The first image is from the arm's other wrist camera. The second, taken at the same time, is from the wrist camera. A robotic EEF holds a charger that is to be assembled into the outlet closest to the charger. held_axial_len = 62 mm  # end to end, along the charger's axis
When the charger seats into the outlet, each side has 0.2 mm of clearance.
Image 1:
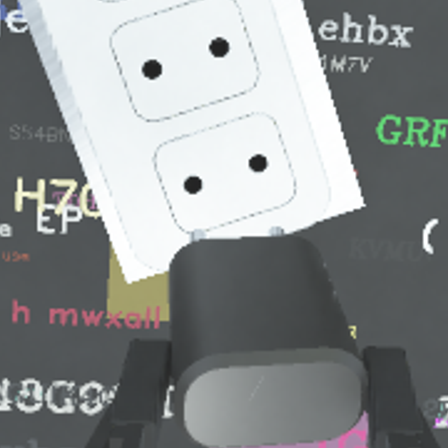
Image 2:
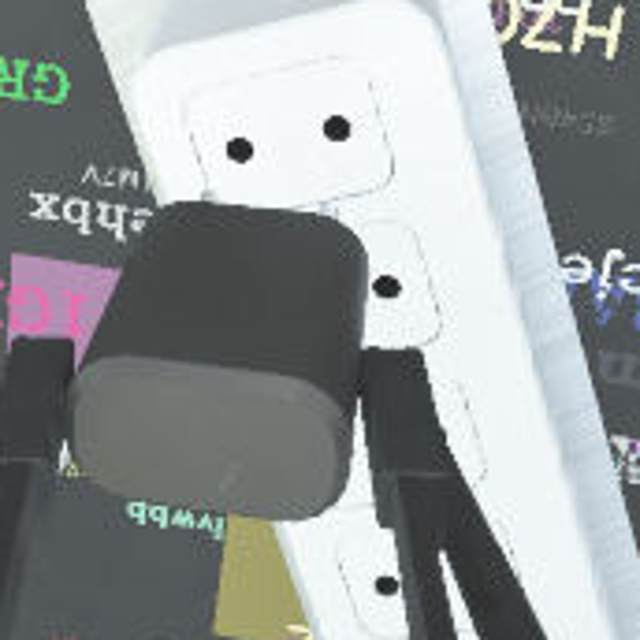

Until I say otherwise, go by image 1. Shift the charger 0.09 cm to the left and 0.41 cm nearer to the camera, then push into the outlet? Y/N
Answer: No. Tilt the charger's rear end 2° to the left and 4° nearer to the camera, pivoting on its tip. Roll it 18° anticlockwise, as seen from its rear end. Then make that move, and slide it straight in.
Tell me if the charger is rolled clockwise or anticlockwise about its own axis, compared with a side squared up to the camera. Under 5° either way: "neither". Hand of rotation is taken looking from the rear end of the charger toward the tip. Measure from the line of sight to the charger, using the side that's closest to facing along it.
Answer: clockwise
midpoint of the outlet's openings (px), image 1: (225, 174)
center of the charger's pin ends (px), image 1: (237, 234)
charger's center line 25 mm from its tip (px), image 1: (249, 290)
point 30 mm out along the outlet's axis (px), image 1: (231, 217)
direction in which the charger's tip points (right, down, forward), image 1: [-0.12, -0.28, 0.95]
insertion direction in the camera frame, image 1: [-0.07, -0.21, 0.97]
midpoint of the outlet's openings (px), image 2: (288, 139)
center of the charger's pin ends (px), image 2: (268, 206)
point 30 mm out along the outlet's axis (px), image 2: (276, 225)
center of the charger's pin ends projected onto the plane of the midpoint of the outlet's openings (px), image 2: (281, 120)
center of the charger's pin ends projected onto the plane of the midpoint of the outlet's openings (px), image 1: (230, 187)
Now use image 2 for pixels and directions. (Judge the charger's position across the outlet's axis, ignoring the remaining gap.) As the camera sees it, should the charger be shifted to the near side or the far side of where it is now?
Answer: the far side
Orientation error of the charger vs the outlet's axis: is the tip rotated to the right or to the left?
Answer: right
